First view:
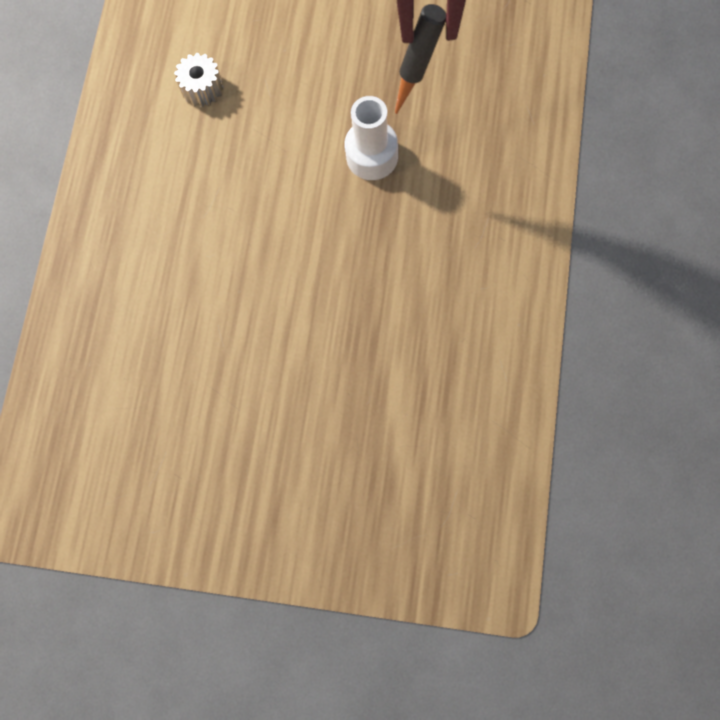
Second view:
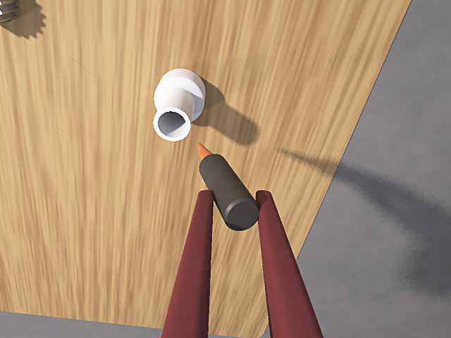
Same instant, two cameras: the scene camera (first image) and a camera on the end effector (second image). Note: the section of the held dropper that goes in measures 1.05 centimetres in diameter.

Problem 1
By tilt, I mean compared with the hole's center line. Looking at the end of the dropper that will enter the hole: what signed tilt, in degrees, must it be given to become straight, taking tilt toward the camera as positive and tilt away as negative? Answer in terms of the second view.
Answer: 12°

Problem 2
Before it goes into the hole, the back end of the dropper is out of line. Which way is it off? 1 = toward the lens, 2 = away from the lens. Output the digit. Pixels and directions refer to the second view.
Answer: 1

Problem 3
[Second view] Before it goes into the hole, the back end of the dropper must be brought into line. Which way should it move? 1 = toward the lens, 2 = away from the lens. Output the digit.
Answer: 2

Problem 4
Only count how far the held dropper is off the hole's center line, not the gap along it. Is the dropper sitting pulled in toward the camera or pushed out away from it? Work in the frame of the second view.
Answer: Pushed out away from the camera, 3.5 mm.

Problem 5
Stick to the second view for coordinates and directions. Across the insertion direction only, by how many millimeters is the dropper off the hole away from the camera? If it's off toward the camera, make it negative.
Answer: +3.5 mm

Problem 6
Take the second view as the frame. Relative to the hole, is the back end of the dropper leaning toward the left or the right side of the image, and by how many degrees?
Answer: Toward the right side, 13 degrees

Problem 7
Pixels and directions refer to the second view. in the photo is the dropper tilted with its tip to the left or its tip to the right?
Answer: left

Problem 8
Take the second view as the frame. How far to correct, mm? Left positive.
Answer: 18.6 mm

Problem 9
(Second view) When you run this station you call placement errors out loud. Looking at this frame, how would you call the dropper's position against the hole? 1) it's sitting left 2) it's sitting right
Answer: 2

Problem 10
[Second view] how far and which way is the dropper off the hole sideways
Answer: 18.6 mm right
